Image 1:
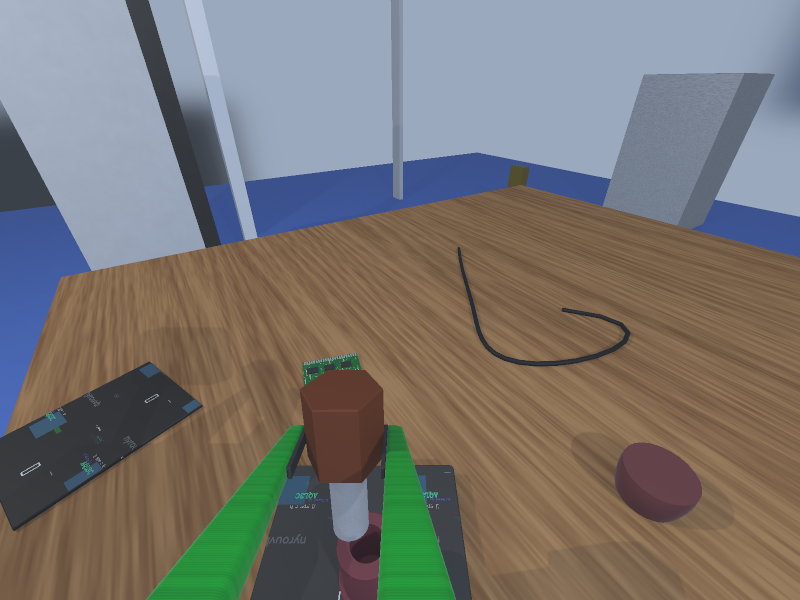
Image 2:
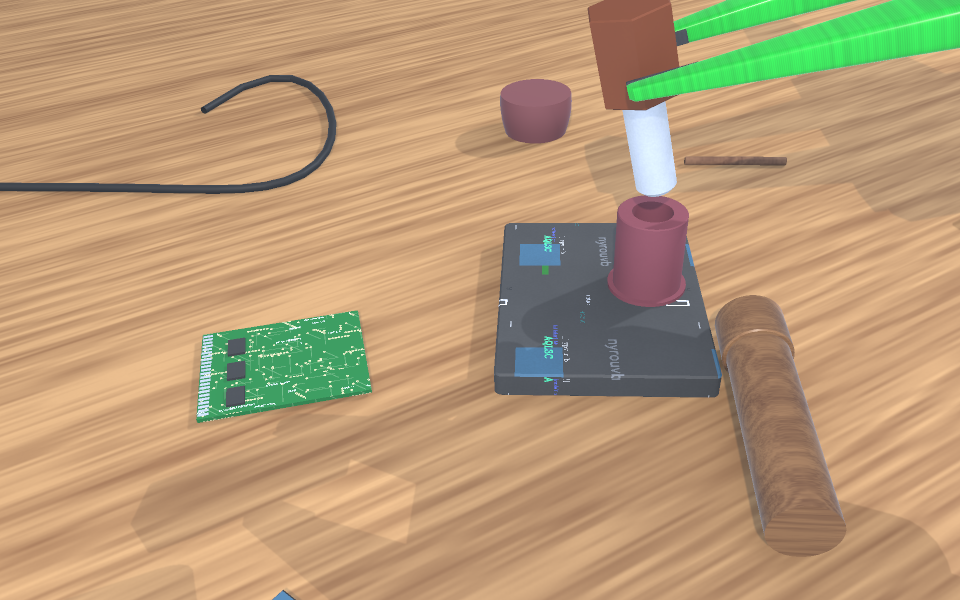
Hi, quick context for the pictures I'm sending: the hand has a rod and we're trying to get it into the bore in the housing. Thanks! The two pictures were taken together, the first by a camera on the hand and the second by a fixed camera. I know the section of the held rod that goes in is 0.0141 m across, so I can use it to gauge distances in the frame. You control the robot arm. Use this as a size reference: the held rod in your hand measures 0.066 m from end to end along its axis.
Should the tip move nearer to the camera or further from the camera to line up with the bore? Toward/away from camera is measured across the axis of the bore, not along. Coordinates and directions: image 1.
nearer

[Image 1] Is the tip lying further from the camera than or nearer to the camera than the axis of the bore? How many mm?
1.5 mm further

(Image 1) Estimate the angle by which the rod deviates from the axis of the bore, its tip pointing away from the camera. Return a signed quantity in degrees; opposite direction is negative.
-12
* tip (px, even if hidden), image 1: (351, 527)
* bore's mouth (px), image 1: (367, 542)
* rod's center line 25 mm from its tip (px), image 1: (348, 480)
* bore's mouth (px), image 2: (652, 211)
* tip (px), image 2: (657, 189)
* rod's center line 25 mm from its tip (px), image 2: (646, 124)
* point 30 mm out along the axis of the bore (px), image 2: (660, 136)
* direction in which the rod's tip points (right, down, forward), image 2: [0.25, 0.79, 0.56]
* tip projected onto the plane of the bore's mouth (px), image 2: (654, 219)
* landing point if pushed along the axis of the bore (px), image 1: (353, 542)

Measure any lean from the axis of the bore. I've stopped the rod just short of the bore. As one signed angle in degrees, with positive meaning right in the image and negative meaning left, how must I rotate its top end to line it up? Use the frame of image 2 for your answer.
12°

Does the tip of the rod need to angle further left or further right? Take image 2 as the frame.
Further left
